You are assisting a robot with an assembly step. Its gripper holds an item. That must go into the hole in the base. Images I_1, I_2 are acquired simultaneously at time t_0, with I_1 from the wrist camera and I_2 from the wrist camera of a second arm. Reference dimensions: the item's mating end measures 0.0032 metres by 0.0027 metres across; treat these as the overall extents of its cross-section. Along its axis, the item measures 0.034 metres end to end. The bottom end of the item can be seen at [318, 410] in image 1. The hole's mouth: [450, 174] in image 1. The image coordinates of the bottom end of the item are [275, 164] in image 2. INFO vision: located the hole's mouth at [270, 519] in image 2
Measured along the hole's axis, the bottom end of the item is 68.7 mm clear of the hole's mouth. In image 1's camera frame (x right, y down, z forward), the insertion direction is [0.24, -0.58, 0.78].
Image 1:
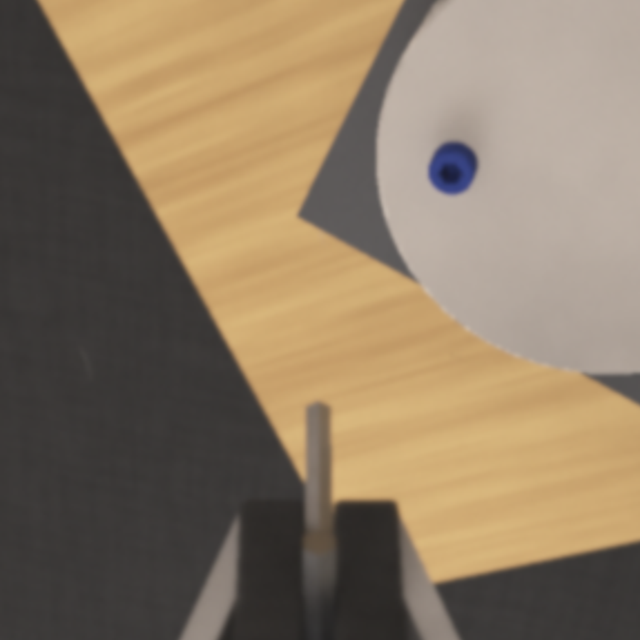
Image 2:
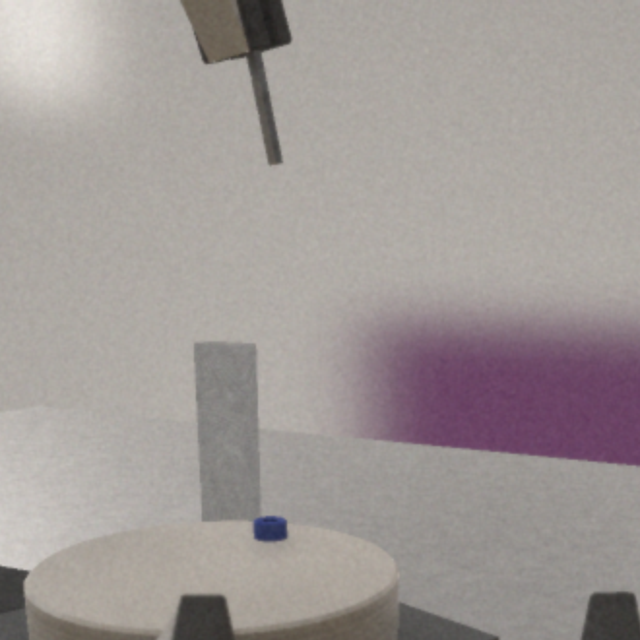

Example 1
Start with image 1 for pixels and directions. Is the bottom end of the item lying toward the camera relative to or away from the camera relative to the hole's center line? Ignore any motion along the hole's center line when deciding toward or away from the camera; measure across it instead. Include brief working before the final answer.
Image 1: tip at [318, 410], hole at [450, 174]
Image 2: tip at [275, 164], hole at [270, 519]
Let g be the gap along the axis, d the offset away from image 1's camera, and s the offset to the right in image 1
s ≈ -2.9 mm
In image 1 it looks 28.5 mm out along the axis: 0.43 g + 0.9 d + 0.01 s = 28.5
In image 2 it looks 66.8 mm out along the axis: 0.97 g + 0.19 d - 0.17 s = 66.8
Solving: g = 68.6 mm, d = -1.1 mm
=> Toward

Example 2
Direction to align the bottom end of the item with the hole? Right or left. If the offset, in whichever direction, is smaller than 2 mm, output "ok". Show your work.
Tip at [318, 410], hole at [450, 174]
Gap along the axis ≈ 68.7 mm
Pushed straight in, it lands at [434, 161]
Its miss has a component of 19.6 px left
Scale that way ≈ 6.73 px/mm
Offset = 19.6 / 6.73 = 2.9 mm
=> Right

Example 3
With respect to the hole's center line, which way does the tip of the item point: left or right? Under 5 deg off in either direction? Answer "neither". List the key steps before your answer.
Tip at [318, 410]
30 mm back along its center line: [319, 614]
If it were straight, that would be at [236, 587]
The difference has a component of 87.2 px right
At about 10.89 px/mm, that's 87.2 / 10.89 = 8.0 mm
Its back end leans asin(8.0 / 30) = 15° that way, so its tip points left
=> Left
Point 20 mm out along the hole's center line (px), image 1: [424, 232]
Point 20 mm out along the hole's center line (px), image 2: [267, 424]
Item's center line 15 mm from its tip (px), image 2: [257, 74]
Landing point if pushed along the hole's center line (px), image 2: [283, 517]

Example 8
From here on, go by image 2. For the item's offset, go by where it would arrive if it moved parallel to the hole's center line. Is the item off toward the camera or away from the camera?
away from the camera

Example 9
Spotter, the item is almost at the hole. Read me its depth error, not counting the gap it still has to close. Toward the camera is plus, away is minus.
-1.4 mm
